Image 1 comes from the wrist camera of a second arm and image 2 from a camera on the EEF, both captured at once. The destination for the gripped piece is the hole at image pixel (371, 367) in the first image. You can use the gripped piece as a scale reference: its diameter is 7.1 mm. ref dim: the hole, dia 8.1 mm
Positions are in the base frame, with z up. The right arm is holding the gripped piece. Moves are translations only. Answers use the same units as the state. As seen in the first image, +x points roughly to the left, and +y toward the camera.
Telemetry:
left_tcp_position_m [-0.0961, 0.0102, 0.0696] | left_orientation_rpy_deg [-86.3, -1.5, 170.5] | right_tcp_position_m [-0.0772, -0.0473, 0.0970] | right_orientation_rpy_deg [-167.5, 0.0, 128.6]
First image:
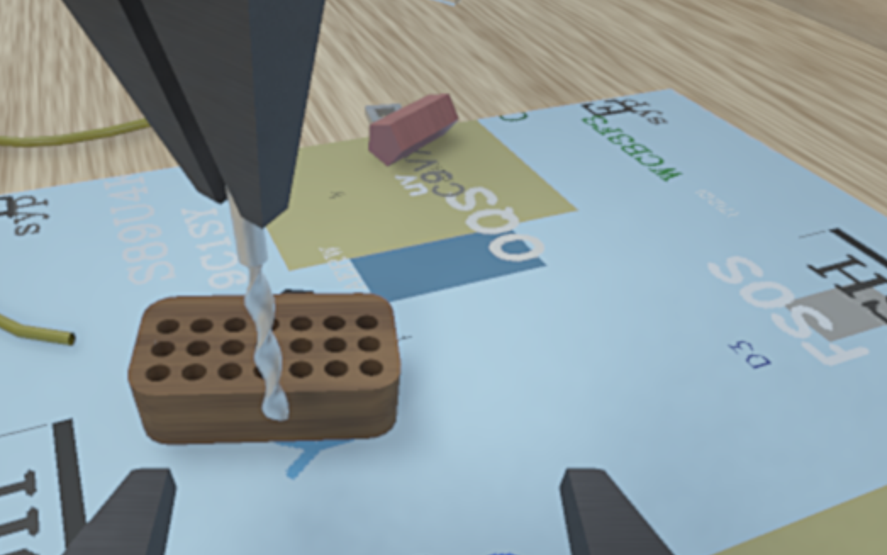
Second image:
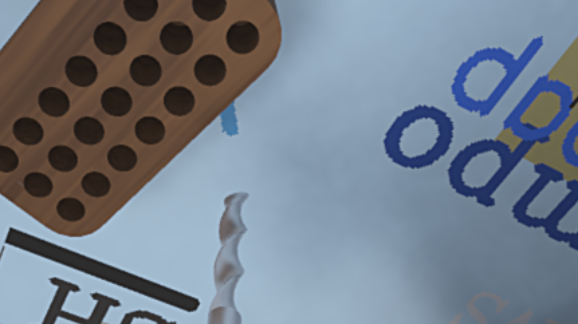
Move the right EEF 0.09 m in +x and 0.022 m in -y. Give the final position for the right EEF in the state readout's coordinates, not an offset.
[0.0128, -0.0693, 0.0970]
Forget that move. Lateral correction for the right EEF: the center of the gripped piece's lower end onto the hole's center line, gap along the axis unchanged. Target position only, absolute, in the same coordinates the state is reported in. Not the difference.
[-0.1090, -0.0712, 0.0970]
